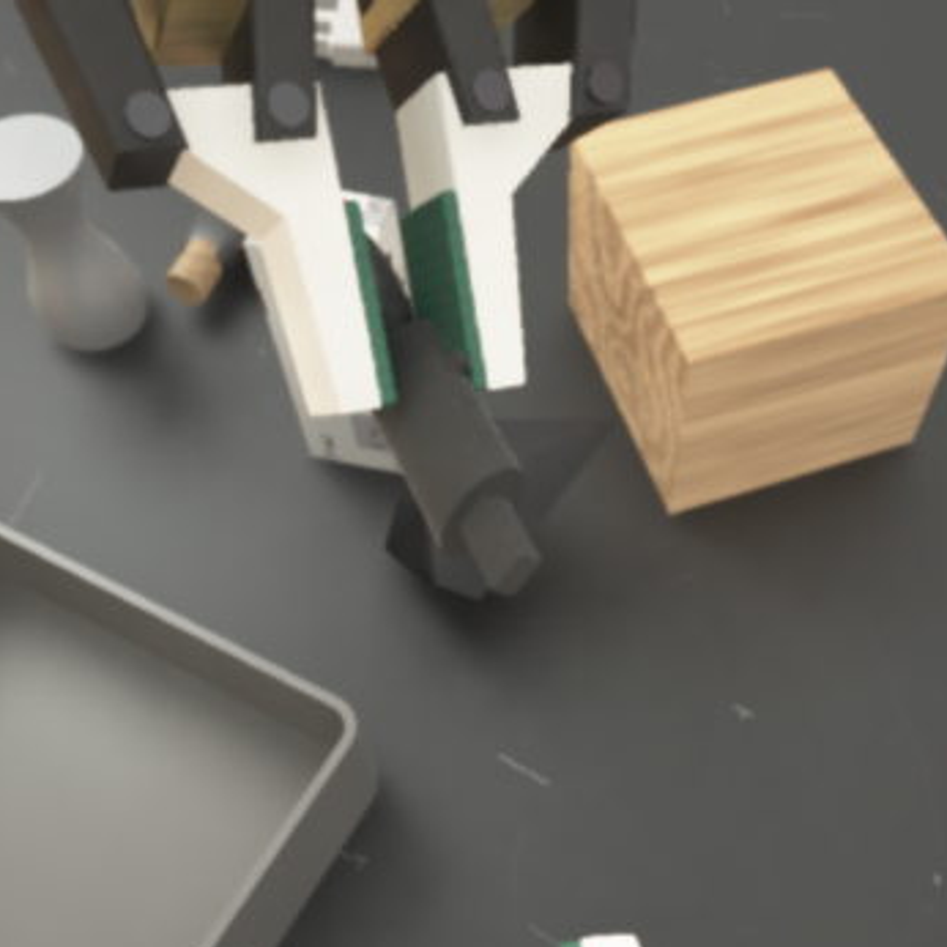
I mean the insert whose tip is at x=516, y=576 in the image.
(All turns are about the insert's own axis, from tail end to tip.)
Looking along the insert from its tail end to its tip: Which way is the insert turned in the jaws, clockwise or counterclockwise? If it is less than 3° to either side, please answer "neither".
Counterclockwise
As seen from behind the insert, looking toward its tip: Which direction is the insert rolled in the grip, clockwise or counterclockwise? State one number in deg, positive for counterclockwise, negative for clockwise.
32
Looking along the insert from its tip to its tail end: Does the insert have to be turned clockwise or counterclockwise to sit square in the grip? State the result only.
Counterclockwise
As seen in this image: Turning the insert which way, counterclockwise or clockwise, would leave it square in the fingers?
Counterclockwise
